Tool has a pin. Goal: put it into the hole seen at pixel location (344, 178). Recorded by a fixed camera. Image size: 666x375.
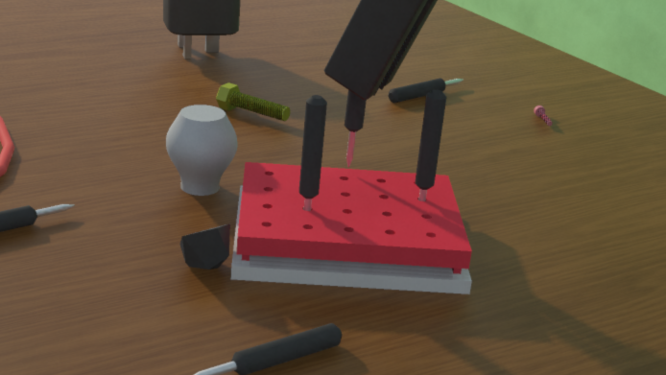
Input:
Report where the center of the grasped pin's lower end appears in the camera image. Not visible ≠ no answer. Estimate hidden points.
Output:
(348, 167)

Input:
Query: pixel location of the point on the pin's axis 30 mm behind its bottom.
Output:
(356, 102)

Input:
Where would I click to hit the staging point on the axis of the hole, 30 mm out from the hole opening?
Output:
(350, 112)

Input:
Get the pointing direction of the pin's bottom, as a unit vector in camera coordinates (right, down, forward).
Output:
[-0.09, 0.89, 0.45]

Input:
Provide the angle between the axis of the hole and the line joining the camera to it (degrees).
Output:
66 degrees

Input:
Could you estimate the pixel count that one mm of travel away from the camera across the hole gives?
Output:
1.0

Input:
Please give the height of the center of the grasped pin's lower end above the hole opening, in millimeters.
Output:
2.5 mm

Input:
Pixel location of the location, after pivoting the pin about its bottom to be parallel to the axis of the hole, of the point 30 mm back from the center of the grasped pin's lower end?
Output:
(355, 102)

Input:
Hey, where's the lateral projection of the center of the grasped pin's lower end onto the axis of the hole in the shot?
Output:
(344, 172)

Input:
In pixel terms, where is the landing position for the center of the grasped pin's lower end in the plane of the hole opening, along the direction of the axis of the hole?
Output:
(347, 172)

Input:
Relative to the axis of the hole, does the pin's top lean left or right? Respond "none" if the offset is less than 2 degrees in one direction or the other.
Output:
none

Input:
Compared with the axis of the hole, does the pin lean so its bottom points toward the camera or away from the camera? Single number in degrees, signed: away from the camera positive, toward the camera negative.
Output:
0

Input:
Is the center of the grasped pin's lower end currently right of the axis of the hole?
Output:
Yes

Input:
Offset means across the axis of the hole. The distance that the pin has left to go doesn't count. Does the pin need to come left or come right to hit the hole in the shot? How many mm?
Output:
Left, 1.4 mm

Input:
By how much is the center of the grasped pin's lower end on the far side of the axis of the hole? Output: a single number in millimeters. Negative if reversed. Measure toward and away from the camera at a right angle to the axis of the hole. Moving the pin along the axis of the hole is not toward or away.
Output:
+6.5

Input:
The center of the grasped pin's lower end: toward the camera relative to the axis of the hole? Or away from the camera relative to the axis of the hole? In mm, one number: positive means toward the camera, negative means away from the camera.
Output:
-6.5

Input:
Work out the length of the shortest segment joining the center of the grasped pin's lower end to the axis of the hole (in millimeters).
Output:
6.6 mm
